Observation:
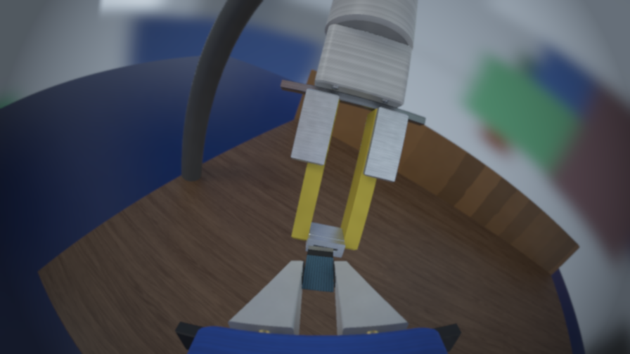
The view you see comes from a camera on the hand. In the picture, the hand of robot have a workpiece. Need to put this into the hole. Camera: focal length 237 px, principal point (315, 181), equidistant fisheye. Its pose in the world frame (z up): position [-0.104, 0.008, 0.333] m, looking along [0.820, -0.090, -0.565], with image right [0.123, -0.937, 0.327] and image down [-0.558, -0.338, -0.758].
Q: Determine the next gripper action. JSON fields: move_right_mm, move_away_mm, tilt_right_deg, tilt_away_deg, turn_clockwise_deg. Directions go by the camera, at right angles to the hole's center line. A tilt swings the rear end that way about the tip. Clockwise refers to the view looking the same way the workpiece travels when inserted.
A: {"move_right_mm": 2.9, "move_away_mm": 7.3, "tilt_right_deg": 2, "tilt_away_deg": 1, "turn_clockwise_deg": 7}
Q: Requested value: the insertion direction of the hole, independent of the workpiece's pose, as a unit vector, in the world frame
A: [0.95, 0.00, -0.31]
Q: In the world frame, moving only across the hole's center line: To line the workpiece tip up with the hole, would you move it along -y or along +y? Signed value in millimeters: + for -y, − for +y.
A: 5.5
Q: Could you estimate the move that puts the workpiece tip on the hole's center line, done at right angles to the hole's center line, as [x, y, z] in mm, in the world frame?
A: [-1.7, -5.5, -5.4]
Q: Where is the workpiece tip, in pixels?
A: (320, 247)
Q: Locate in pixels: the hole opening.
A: (325, 248)
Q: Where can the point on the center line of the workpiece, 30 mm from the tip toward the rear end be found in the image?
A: (318, 278)
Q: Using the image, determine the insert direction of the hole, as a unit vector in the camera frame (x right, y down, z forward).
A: [0.02, -0.30, 0.95]
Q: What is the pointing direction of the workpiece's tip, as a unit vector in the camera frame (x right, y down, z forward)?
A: [0.06, -0.29, 0.96]
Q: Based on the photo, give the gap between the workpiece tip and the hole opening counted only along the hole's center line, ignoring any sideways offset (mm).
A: 9.9 mm
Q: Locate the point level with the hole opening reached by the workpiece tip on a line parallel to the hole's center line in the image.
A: (320, 239)
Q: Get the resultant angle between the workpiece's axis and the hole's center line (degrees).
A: 2 deg
